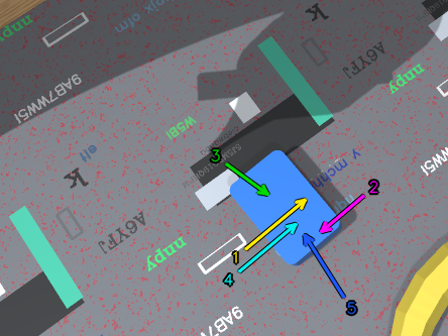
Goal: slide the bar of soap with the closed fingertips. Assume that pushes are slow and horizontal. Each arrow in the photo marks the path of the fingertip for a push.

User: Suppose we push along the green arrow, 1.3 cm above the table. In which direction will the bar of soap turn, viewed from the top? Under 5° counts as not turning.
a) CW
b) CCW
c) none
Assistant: c
